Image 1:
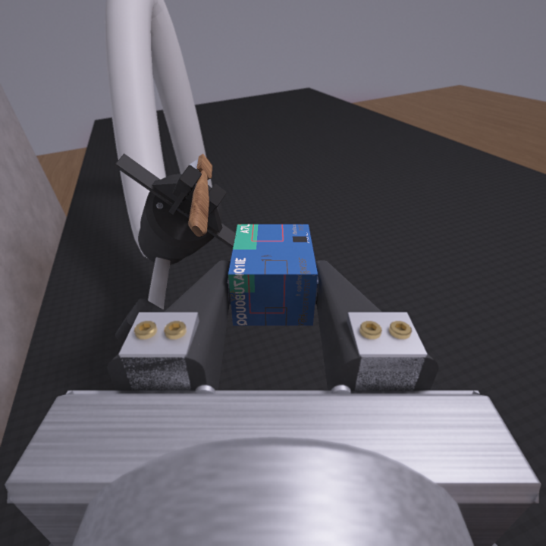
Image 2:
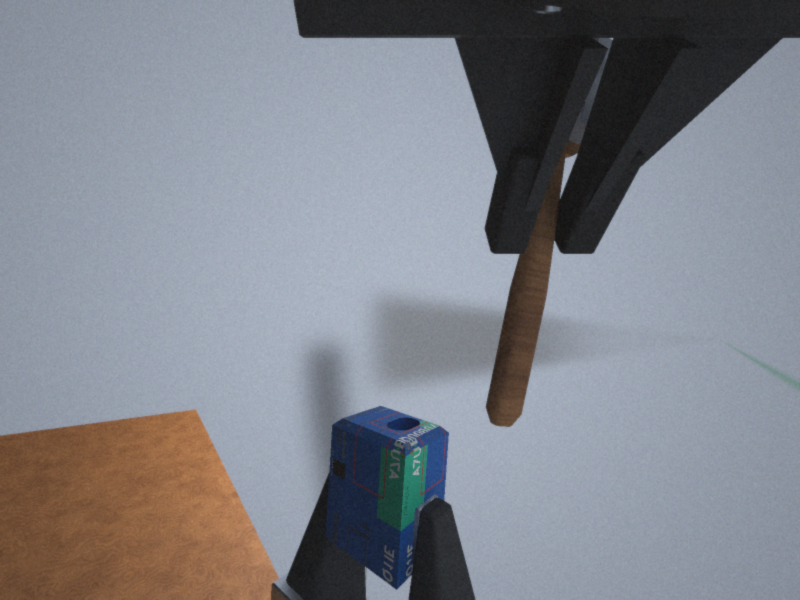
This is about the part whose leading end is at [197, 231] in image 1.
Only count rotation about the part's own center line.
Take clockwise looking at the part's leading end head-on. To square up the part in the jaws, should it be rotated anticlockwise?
yes

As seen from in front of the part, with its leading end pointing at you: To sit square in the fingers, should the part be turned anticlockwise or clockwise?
anticlockwise

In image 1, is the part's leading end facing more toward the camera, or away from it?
toward
